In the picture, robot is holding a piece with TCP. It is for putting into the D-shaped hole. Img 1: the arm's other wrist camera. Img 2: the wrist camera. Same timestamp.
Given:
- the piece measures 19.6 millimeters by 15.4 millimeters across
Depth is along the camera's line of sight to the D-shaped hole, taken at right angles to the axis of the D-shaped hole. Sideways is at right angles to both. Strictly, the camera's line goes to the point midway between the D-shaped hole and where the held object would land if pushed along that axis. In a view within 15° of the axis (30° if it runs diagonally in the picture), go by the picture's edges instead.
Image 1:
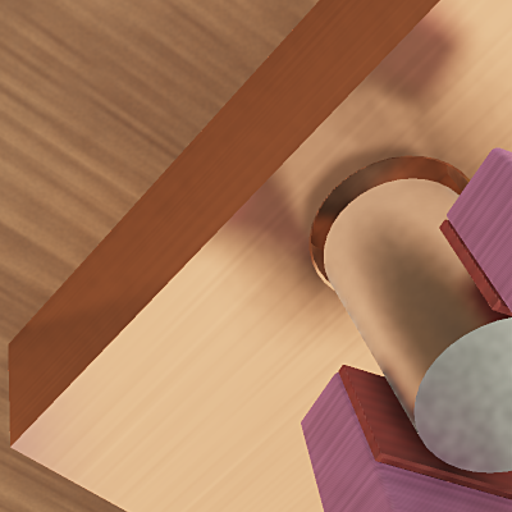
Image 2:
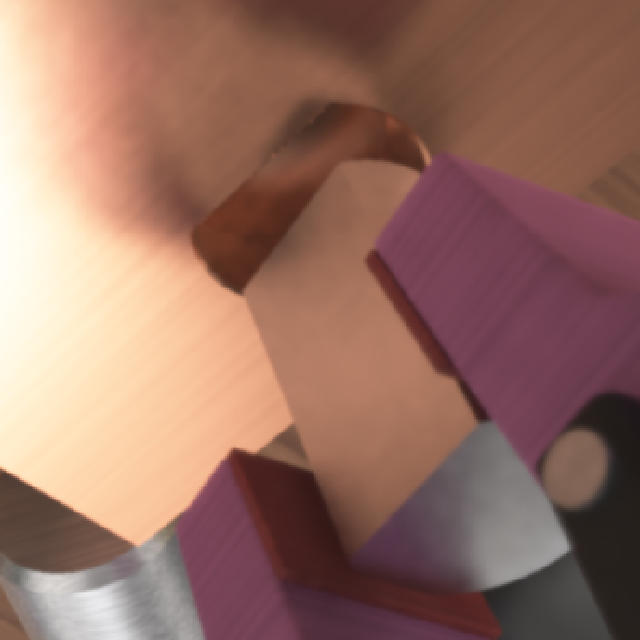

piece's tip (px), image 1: [399, 247]
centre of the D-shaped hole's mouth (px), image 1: [395, 232]
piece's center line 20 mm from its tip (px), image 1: [461, 330]
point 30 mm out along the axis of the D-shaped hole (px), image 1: [485, 371]
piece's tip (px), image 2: [340, 246]
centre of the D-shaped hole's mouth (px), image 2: [310, 207]
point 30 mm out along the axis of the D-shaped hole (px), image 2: [427, 415]
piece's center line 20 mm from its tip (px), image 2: [414, 396]
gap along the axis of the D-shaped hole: 5.3 mm
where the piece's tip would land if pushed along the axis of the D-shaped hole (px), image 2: [322, 215]
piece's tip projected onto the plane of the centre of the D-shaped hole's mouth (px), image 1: [386, 226]
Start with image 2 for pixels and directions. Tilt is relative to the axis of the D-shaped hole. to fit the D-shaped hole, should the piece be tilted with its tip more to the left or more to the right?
left
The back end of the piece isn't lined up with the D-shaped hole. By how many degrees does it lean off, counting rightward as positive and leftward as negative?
-2°
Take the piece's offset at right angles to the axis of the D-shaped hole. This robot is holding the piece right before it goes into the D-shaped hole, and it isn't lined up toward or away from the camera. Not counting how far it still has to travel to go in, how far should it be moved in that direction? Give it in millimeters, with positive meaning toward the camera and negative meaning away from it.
+1.5 mm
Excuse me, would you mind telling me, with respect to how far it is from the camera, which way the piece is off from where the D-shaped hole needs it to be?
Too far from the camera
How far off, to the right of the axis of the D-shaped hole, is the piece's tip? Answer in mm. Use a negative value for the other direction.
0.6
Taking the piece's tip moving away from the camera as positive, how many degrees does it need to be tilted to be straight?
3°
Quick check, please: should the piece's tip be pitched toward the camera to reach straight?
No
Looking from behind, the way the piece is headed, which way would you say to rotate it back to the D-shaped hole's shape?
Clockwise.
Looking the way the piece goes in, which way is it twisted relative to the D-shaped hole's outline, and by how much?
Counterclockwise, 16°
